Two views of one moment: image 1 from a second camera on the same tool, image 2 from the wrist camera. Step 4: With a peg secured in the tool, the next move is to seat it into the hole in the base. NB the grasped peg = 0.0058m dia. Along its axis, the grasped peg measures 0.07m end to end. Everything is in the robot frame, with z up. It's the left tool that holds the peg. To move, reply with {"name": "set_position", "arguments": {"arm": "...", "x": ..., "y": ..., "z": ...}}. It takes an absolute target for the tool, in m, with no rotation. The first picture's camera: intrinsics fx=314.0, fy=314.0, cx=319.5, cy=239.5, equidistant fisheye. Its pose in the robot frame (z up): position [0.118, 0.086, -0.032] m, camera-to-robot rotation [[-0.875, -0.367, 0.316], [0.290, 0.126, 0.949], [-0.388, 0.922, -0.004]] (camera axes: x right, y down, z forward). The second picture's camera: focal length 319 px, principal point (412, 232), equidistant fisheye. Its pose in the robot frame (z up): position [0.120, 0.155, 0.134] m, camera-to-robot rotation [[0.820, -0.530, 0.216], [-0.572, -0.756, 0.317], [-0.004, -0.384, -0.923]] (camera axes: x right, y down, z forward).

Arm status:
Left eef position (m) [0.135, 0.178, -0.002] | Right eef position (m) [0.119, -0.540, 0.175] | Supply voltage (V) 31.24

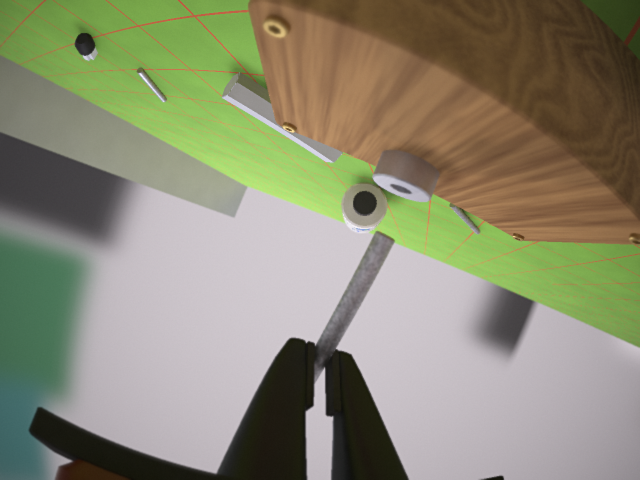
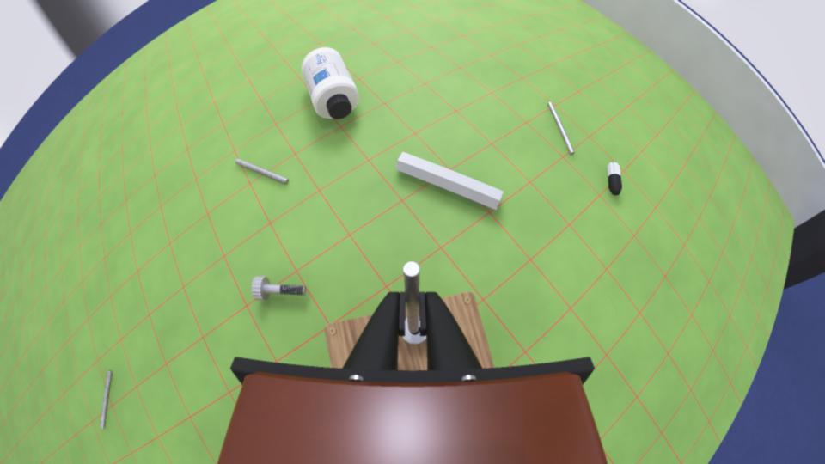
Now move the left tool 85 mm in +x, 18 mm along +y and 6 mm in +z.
{"name": "set_position", "arguments": {"arm": "left", "x": 0.220, "y": 0.196, "z": 0.004}}
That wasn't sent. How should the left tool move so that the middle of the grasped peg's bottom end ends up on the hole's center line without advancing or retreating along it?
{"name": "set_position", "arguments": {"arm": "left", "x": 0.136, "y": 0.178, "z": -0.002}}
